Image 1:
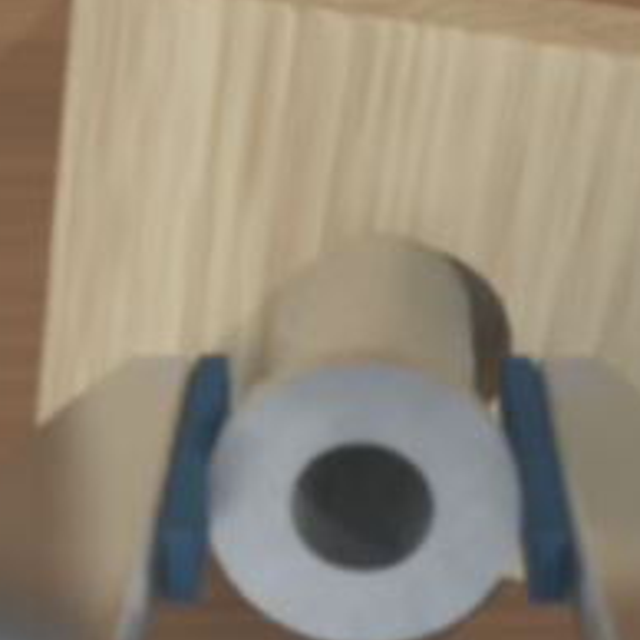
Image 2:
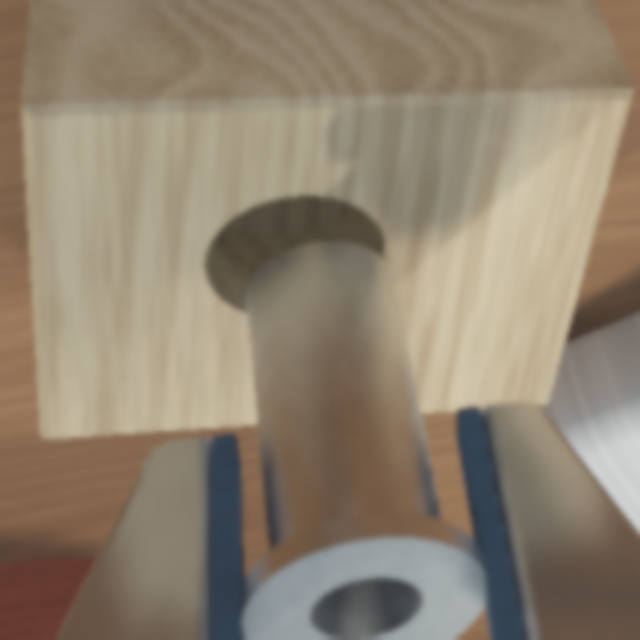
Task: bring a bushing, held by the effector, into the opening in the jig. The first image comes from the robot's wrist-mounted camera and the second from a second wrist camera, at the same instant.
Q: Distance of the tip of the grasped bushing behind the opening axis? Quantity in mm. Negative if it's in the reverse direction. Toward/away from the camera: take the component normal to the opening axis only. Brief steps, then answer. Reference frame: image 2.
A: Image 2: leading end at [321, 292], opening at [295, 259]
Image 1: leading end at [380, 317], opening at [406, 346]
Let g be the gap along the axis, d the offset away from image 2's camera, and s the offset to the right in image 2
s ≈ 1.9 mm
In image 2 it looks 3.3 mm out along the axis: 0.76 g + 0.65 d - 0.01 s = 3.3
In image 1 it looks -2.1 mm out along the axis: 0.39 g - 0.92 d + 0.06 s = -2.1
Solving: g = 1.7 mm, d = 3.1 mm
Final answer: +3.1
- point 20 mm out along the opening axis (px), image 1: [399, 465]
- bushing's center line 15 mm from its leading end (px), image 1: [372, 400]
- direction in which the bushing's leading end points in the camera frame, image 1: [0.05, -0.32, 0.95]
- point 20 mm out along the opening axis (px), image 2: [320, 452]
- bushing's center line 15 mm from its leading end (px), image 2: [341, 435]
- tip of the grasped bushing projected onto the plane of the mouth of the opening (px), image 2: [319, 278]
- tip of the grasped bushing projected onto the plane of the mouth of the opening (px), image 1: [381, 309]

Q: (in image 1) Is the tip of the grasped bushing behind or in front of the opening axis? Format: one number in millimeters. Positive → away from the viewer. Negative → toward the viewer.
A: -3.0

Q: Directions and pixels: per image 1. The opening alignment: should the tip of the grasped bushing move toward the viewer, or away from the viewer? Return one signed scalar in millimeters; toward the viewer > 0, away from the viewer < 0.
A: -3.0
